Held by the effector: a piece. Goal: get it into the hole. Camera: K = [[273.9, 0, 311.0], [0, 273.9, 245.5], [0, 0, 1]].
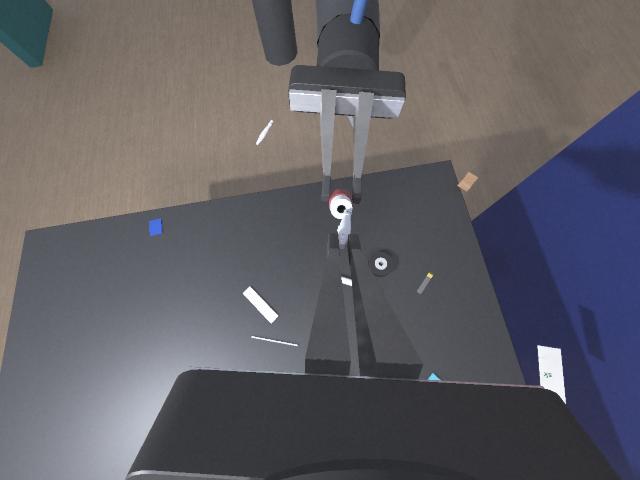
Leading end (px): (347, 212)
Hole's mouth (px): (341, 209)
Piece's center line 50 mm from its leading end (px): (343, 238)
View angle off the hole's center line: 23°
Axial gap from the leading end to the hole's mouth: 4.0 mm
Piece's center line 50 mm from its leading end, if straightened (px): (351, 238)
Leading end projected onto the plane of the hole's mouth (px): (347, 210)
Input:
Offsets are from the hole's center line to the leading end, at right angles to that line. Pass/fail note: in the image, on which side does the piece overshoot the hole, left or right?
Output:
Right
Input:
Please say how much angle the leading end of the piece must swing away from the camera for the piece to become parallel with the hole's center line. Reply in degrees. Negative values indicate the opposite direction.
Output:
-2
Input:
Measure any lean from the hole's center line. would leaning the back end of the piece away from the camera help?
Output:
yes
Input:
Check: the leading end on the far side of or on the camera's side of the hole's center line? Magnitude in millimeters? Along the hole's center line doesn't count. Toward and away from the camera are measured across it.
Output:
Far side, 2.4 mm
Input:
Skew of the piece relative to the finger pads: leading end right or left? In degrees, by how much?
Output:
Right, 8°
